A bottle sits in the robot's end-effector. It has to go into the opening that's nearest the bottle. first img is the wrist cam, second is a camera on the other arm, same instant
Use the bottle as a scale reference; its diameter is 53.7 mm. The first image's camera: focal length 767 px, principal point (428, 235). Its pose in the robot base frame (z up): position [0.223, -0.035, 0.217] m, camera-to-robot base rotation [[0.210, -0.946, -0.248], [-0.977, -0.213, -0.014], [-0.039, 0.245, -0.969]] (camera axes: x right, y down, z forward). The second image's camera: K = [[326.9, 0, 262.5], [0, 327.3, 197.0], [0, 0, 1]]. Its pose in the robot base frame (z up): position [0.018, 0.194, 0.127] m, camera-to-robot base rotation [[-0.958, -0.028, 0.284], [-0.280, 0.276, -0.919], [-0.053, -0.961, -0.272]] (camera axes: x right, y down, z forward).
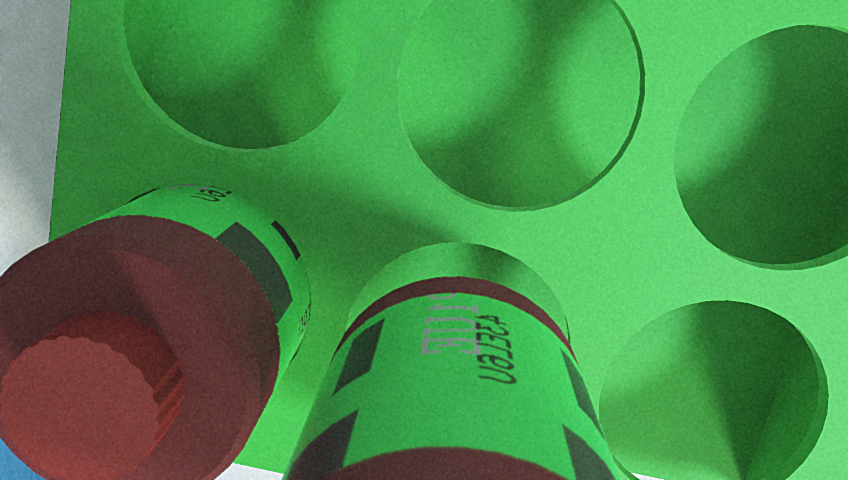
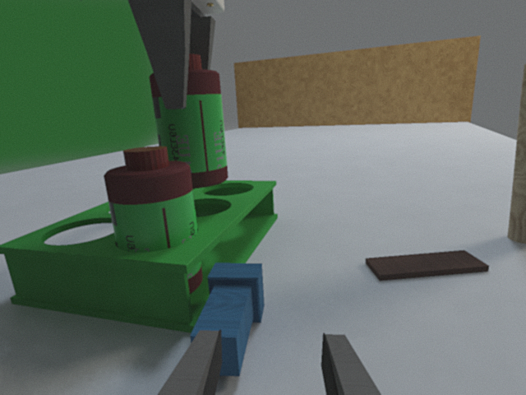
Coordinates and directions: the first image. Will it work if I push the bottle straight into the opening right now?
Yes. It's lined up and straight, so guide it straight in.
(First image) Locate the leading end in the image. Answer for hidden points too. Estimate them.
(454, 394)
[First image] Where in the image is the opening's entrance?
(456, 352)
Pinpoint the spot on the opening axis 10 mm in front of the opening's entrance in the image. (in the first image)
(456, 369)
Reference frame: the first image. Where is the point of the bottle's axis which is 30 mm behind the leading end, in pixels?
(452, 470)
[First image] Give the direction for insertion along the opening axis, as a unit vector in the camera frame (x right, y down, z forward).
[0.04, -0.25, 0.97]
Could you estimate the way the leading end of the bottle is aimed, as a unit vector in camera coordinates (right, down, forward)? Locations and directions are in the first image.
[0.04, -0.24, 0.97]
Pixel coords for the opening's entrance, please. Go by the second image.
(200, 207)
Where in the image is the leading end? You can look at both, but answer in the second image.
(197, 181)
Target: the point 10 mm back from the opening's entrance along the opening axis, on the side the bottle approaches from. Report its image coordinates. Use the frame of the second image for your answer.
(198, 196)
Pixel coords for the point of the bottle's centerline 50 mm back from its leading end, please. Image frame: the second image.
(190, 121)
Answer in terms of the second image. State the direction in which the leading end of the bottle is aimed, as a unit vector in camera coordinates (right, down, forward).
[0.06, 0.96, 0.28]
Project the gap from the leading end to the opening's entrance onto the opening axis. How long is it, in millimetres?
22.9 mm
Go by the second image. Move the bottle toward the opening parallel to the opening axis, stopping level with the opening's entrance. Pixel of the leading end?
(199, 207)
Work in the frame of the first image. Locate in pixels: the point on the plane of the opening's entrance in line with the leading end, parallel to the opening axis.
(454, 351)
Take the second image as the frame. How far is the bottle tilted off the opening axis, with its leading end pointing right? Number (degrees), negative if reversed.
0
